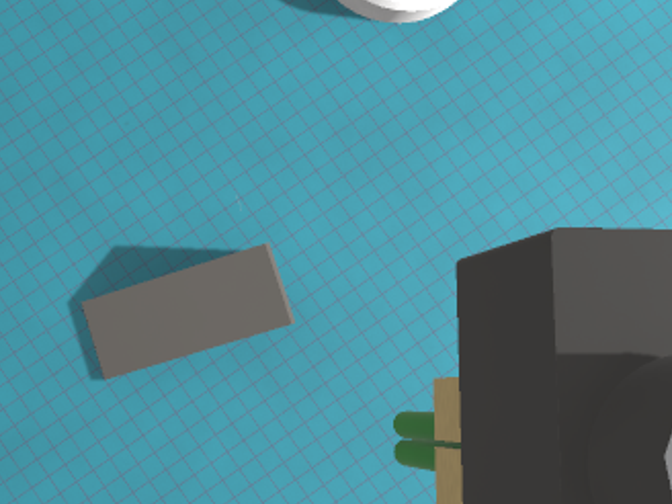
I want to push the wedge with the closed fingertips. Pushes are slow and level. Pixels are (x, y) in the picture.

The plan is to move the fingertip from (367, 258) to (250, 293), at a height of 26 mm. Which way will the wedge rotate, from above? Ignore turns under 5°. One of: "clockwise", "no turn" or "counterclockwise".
no turn
